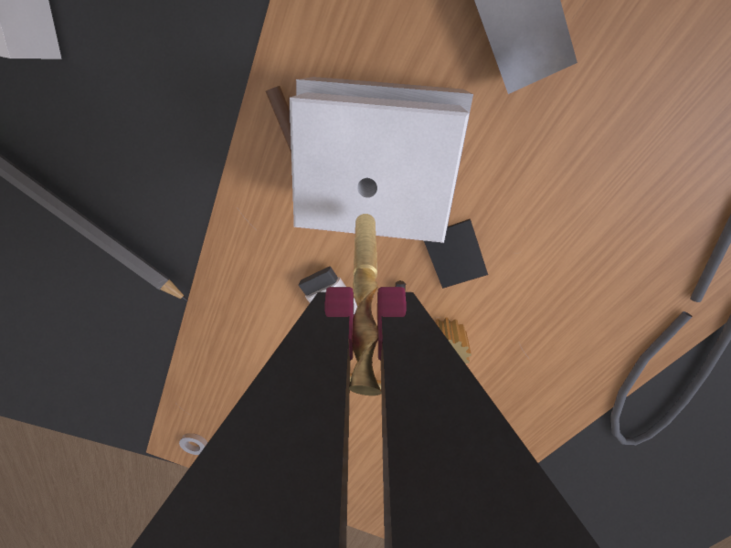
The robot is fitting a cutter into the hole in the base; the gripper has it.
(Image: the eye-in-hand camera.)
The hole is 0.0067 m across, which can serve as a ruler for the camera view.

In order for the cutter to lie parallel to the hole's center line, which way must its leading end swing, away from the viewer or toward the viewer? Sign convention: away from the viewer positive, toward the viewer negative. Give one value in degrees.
6
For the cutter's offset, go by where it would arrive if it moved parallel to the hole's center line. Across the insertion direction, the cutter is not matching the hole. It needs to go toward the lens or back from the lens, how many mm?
Toward the lens, 8.0 mm.
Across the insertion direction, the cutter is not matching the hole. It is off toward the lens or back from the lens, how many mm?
Back from the lens, 8.0 mm.
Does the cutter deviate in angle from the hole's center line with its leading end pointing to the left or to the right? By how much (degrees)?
left, 8°
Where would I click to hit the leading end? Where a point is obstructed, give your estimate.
[365, 221]
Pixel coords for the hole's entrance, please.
[367, 187]
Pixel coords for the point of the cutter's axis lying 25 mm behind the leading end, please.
[365, 268]
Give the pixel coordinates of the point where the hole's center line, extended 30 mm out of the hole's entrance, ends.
[356, 222]
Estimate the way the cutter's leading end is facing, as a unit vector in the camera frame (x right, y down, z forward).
[0.00, -0.61, 0.79]
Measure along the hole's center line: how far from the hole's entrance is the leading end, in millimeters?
8.5 mm
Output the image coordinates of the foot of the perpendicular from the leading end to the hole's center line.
[364, 196]
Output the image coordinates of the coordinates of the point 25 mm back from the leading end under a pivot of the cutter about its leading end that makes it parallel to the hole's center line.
[355, 257]
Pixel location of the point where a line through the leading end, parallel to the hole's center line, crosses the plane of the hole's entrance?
[367, 212]
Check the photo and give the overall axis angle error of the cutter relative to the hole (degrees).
10°
